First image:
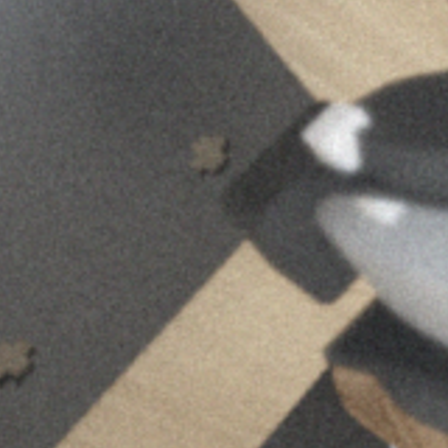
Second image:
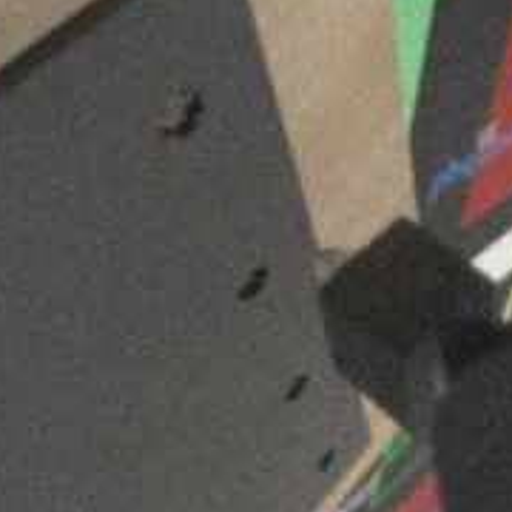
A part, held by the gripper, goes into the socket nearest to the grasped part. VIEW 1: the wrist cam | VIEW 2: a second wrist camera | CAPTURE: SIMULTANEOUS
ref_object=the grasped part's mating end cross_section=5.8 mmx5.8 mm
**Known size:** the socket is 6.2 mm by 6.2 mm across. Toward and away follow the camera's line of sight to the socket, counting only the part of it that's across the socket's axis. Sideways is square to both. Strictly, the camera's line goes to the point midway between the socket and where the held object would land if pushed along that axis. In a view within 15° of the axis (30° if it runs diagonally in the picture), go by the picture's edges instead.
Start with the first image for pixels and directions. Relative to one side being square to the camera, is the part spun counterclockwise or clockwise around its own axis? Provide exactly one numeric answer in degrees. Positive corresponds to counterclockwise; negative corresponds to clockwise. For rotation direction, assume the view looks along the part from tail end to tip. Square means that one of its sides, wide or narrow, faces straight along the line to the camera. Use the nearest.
-22.8
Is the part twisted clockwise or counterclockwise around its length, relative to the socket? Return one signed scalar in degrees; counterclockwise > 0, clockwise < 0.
-2.8
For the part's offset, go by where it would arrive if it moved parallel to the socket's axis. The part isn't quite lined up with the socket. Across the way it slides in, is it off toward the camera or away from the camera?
toward
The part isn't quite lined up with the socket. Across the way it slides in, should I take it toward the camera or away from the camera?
away
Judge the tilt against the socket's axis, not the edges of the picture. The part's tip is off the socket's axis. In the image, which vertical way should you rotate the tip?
Up
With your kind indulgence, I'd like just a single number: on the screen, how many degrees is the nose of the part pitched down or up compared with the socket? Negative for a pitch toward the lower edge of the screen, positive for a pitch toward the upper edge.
-1.8°
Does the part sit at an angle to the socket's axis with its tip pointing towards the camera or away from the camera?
Away
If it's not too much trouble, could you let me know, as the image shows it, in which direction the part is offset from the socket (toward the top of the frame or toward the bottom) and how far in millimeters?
Toward the top of the frame, 2 mm
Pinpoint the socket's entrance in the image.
(211, 155)
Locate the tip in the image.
(277, 172)
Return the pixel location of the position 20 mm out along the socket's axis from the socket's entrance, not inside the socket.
(273, 194)
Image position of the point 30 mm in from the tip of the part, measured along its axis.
(430, 246)
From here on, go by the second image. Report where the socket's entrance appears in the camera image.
(183, 116)
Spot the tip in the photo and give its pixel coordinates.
(323, 259)
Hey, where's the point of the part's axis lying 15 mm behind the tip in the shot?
(436, 349)
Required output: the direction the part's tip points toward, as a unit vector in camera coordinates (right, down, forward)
[-0.71, -0.51, 0.49]
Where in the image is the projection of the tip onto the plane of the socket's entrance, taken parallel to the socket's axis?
(145, 140)
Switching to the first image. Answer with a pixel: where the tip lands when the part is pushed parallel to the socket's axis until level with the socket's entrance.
(192, 123)
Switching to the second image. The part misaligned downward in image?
Yes
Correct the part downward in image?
No
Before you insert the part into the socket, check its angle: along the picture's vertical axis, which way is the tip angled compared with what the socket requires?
Up
